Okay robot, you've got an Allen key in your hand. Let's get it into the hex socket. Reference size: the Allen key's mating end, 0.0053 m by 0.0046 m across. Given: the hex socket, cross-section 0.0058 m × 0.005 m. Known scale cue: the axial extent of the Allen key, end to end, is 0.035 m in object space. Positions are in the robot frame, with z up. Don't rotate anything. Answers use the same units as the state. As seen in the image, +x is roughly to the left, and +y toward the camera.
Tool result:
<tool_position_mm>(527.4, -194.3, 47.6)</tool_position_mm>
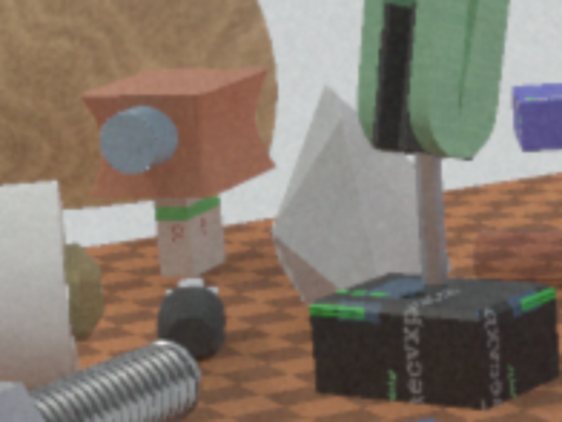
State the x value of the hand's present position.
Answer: 527.4 mm
